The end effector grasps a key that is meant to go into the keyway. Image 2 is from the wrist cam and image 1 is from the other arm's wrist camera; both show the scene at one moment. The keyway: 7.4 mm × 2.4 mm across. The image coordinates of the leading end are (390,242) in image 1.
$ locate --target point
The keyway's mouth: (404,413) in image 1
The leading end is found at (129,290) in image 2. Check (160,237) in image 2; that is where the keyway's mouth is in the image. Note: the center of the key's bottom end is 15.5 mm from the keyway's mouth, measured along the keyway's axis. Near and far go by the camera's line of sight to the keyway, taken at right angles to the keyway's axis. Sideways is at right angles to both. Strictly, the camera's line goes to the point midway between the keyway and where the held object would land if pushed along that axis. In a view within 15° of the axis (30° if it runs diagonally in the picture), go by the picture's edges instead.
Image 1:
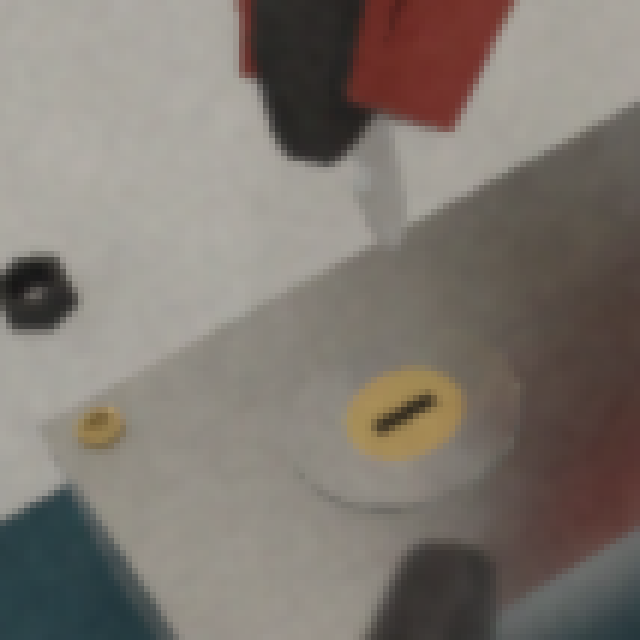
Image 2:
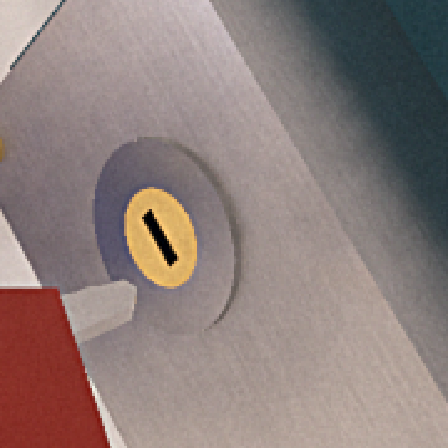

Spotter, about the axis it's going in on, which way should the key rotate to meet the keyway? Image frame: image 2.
Clockwise
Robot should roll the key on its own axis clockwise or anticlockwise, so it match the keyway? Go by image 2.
clockwise
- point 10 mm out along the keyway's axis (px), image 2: (101,258)
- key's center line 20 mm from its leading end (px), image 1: (358,104)
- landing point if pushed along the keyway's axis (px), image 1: (422,337)
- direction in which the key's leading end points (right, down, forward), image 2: [0.78, -0.32, 0.54]
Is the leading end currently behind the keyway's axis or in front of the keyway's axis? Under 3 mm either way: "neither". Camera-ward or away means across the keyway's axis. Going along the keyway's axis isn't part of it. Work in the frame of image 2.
in front
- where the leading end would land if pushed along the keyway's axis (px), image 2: (224,255)
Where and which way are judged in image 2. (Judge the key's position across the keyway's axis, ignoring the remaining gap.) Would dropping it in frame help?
No
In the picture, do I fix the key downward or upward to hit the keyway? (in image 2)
Fix it upward in the picture.
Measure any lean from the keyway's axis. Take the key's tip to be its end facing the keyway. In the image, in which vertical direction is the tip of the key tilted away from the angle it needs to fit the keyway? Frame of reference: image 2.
Up
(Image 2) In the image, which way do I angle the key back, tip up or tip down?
Tip down
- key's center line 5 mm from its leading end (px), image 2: (98,304)
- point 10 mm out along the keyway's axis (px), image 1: (383,353)
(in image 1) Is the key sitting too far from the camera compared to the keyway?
Yes
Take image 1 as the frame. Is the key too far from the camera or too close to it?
Too far from the camera, by 10.1 mm.
